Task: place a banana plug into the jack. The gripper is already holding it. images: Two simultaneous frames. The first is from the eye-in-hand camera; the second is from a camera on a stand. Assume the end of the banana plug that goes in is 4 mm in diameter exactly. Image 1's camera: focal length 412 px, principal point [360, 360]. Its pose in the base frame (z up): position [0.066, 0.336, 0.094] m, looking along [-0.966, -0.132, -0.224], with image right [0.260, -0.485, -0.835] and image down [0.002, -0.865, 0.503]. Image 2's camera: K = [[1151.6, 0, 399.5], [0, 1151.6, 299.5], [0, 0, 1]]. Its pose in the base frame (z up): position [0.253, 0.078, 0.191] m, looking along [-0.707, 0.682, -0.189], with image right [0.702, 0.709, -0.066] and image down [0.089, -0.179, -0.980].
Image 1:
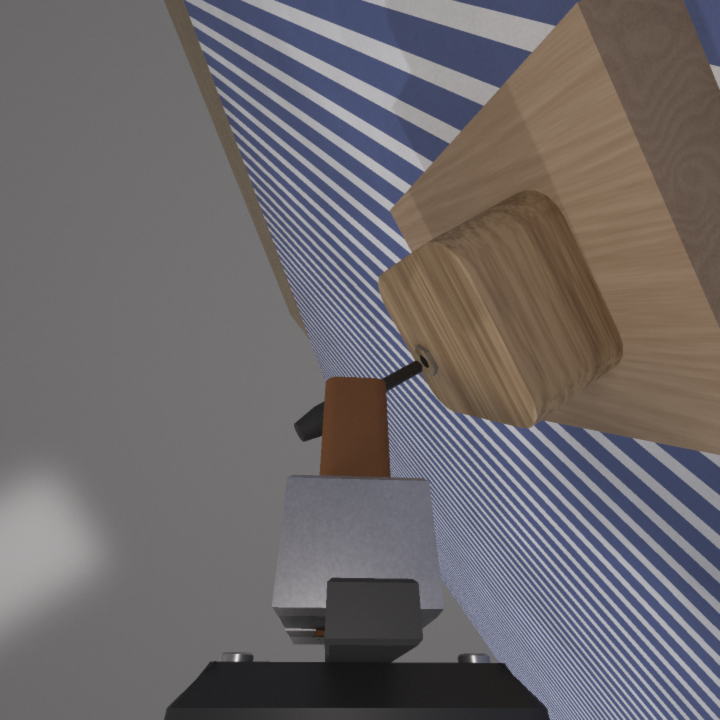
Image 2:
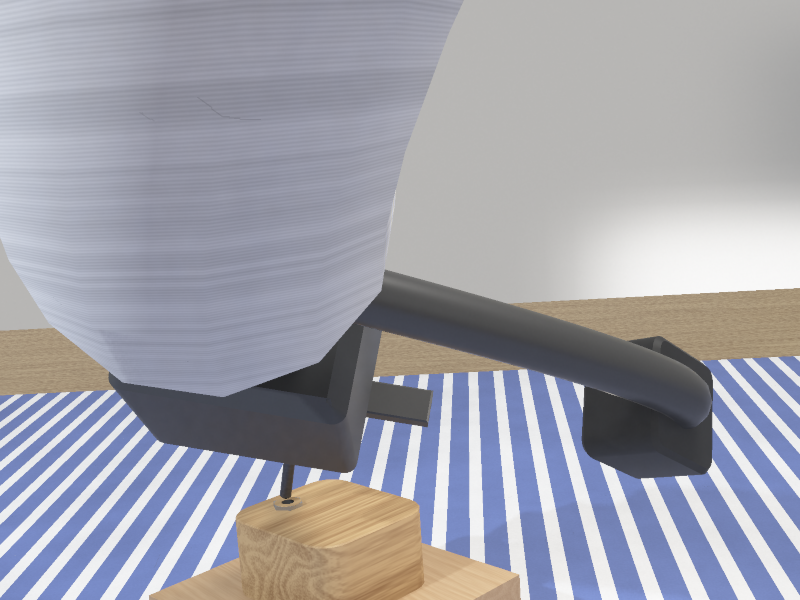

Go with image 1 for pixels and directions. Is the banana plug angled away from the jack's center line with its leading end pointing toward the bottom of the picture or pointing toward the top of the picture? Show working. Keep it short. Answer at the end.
Leading end at [419, 365]
30 mm back along its center line: [336, 411]
If it were straight, that would be at [335, 418]
The difference has a component of 5.0 px toward the top of the picture
At about 3.59 px/mm, that's 5.0 / 3.59 = 1.4 mm
Its tail end leans asin(1.4 / 30) = 3° that way, so its leading end points toward the bottom of the picture
Answer: down

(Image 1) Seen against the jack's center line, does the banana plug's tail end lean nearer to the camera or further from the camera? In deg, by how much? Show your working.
If it were straight, the banana plug would be seen about 70° from end-on
It's seen about 59° from end-on
Its tail end leans 70 - 59 = 11° nearer to the camera, so its leading end points further from the camera
Answer: 11° nearer

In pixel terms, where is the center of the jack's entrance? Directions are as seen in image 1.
[424, 361]

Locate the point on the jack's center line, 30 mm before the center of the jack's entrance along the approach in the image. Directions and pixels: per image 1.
[340, 414]

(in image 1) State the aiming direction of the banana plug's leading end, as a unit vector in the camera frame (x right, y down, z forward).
[0.81, -0.41, 0.41]

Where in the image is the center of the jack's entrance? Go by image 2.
[287, 501]

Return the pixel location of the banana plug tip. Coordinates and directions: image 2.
[285, 497]

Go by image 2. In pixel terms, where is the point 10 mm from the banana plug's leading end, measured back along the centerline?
[288, 470]

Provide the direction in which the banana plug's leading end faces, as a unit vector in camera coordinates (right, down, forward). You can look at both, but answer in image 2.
[-0.13, 0.96, 0.26]

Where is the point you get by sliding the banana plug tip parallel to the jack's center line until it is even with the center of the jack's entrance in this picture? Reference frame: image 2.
[285, 501]

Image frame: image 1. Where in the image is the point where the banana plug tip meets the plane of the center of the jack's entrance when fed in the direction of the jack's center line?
[424, 362]

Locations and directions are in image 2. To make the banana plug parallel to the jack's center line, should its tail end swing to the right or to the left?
left

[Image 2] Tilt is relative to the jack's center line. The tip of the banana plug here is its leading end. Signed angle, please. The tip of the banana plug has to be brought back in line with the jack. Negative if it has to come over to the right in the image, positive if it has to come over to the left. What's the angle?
-11°
